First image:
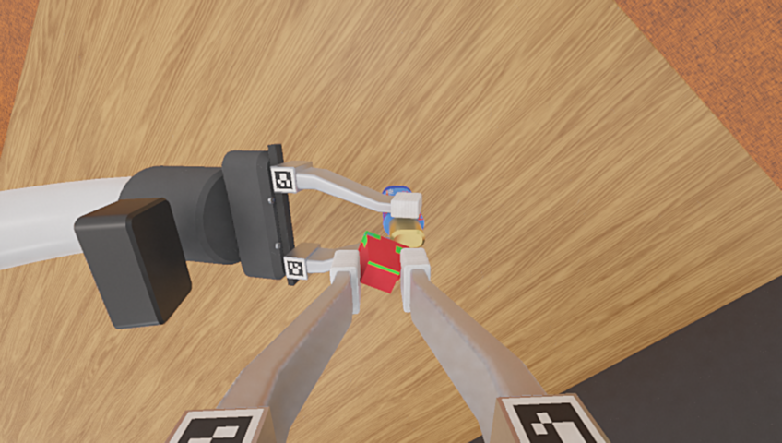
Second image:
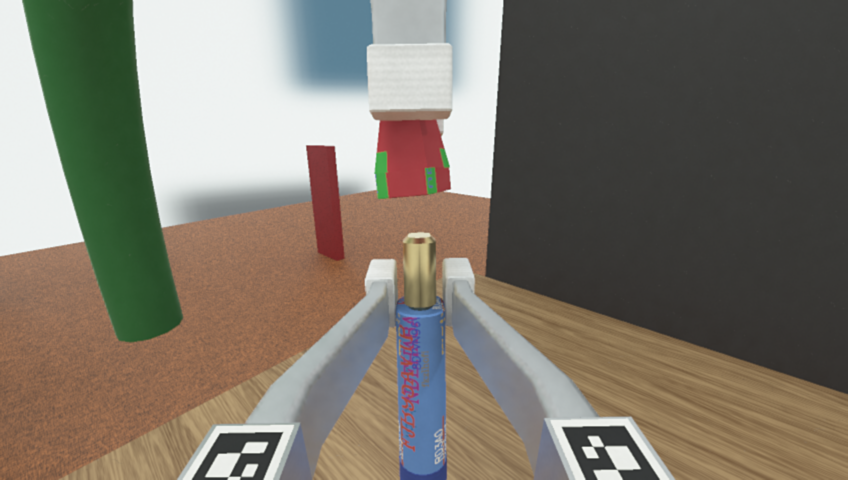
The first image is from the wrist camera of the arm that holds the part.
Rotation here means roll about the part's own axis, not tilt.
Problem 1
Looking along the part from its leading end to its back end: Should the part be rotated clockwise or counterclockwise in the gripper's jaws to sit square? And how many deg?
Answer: clockwise, 22.4°

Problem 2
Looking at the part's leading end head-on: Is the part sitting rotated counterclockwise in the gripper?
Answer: yes
